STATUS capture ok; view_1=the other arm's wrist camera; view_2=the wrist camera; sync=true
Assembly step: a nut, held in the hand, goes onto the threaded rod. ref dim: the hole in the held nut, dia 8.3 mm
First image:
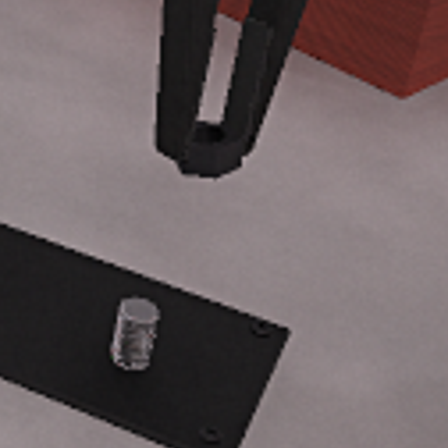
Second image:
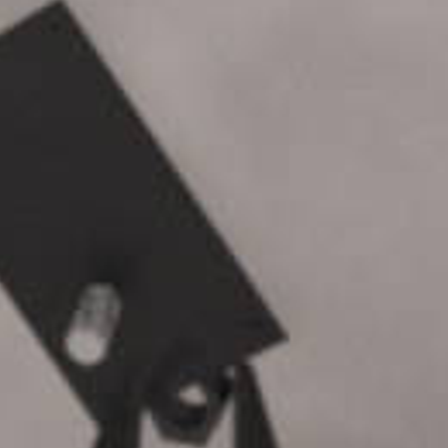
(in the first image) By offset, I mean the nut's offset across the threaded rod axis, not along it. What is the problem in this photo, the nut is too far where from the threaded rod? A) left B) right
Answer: B

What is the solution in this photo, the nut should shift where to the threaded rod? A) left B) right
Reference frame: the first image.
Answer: A

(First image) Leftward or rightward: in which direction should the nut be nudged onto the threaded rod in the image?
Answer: Leftward

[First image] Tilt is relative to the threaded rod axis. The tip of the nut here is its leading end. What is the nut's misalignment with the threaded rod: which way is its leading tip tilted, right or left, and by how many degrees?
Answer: Right, 13 degrees

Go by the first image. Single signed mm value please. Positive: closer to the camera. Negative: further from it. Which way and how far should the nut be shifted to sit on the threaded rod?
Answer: 28.4

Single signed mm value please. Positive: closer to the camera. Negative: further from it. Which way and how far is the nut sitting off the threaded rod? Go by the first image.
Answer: -28.4
